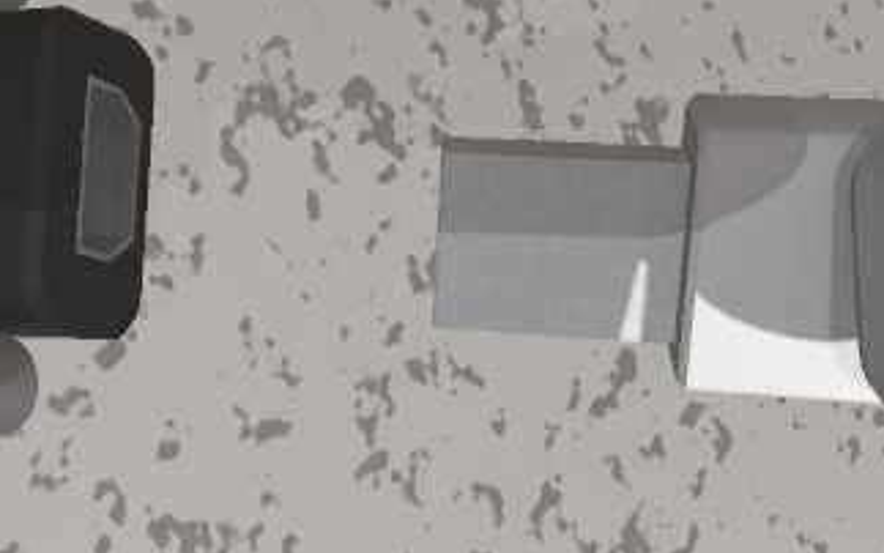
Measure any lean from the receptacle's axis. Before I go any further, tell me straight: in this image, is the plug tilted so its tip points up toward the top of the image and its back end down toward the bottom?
Yes
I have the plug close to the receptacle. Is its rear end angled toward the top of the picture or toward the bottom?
Bottom
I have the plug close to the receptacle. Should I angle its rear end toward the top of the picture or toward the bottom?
Top
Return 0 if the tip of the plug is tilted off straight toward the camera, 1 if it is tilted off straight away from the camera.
0
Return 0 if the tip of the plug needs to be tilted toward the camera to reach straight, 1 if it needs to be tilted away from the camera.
1
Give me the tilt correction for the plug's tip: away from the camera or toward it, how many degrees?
Away from the camera, 20°
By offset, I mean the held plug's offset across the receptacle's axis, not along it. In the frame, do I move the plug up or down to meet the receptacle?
up
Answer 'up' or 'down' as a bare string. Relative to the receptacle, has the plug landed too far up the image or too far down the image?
down
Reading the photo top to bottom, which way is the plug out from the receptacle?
Toward the bottom
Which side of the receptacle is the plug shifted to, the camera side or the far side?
The camera side, 3.3 mm.
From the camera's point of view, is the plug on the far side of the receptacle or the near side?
The near side
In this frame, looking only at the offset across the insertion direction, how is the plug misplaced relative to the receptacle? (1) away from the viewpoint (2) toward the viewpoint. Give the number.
2
